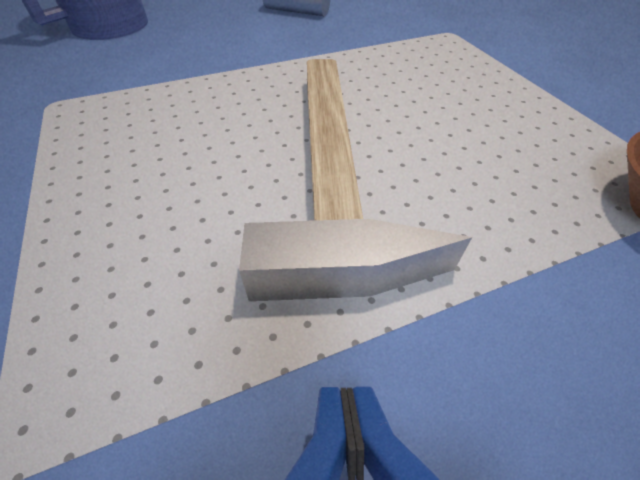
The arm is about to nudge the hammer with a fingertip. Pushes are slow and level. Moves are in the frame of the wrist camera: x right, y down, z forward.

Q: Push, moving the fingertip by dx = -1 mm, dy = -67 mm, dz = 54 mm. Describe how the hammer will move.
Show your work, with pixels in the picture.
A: The push goes from [346, 399] to [335, 217].
In the picture, it goes mostly up.
The center of mass is at [333, 242]. Projected to the push's height, it's at [334, 231].
The push's line passes through the center of mass.
Pushing up, through the center of mass, slides it with almost no turn.
Answer: It slides along with almost no turn.
